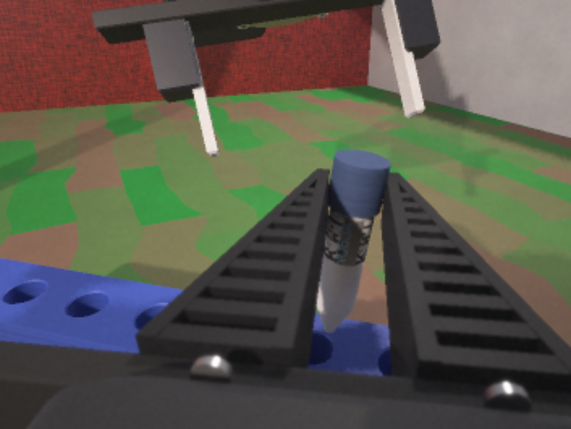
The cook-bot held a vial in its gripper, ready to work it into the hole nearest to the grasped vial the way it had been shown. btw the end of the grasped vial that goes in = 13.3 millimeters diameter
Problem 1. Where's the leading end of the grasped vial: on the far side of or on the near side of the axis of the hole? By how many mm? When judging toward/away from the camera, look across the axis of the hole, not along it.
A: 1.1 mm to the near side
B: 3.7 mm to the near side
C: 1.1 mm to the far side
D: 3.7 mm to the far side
D
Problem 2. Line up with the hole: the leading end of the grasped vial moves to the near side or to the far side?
near side
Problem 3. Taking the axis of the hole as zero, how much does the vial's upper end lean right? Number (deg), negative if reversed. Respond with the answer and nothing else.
7
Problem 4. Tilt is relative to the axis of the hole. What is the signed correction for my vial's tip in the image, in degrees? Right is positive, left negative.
7°
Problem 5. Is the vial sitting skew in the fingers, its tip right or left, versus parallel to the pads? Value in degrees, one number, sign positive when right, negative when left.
-7
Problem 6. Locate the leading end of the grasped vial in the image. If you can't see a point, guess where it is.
(329, 329)
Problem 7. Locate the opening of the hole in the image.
(311, 346)
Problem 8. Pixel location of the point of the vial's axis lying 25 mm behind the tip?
(341, 268)
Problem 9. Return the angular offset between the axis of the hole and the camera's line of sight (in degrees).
46
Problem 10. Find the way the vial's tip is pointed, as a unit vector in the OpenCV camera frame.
[-0.14, 0.91, 0.40]
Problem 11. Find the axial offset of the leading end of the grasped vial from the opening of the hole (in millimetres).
4.3
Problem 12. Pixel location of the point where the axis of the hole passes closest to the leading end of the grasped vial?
(311, 336)
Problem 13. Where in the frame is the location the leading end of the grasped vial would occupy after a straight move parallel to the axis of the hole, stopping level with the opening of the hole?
(329, 339)
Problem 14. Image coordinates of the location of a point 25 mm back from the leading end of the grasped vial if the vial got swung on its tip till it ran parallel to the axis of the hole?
(331, 267)
